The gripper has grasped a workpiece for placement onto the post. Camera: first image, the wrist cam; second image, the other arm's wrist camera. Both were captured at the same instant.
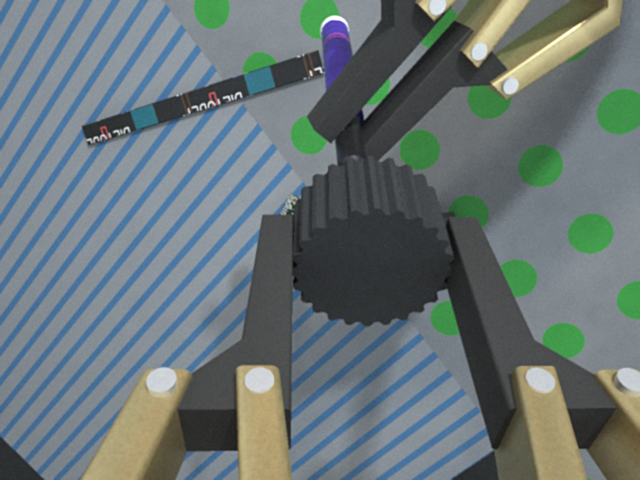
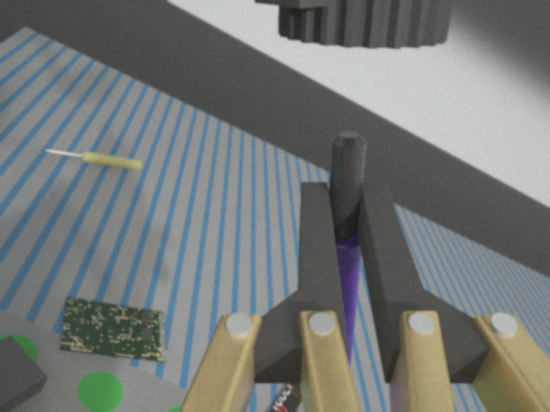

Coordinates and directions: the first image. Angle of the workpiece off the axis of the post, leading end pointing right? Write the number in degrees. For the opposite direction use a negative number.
1
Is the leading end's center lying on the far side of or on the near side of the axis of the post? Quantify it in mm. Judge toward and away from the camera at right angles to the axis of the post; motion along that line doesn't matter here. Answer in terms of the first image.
near side, 1.9 mm
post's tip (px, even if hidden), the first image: [353, 171]
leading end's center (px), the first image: [366, 218]
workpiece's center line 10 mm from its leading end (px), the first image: [369, 245]
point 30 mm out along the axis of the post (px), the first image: [362, 245]
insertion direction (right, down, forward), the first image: [-0.03, -0.65, 0.76]
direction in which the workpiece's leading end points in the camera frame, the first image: [0.00, -0.65, 0.76]
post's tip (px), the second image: [349, 134]
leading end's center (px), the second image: [360, 35]
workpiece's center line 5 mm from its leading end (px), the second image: [362, 10]
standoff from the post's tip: 22.7 mm
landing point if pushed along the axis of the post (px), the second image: [352, 138]
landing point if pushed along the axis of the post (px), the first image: [358, 165]
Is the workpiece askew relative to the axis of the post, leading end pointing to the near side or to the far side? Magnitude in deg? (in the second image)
near side, 1°
